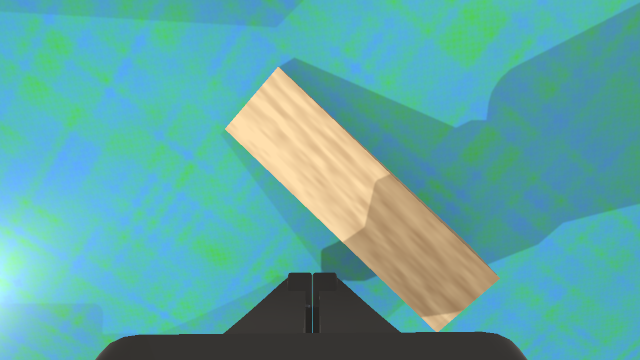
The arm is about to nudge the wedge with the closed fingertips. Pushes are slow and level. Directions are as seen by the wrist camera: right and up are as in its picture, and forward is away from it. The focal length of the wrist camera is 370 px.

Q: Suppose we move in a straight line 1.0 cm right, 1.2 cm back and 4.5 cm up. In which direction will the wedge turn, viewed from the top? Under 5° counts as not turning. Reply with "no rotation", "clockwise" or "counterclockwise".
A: clockwise

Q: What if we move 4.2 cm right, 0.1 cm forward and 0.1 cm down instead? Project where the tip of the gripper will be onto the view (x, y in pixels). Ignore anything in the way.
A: [427, 290]
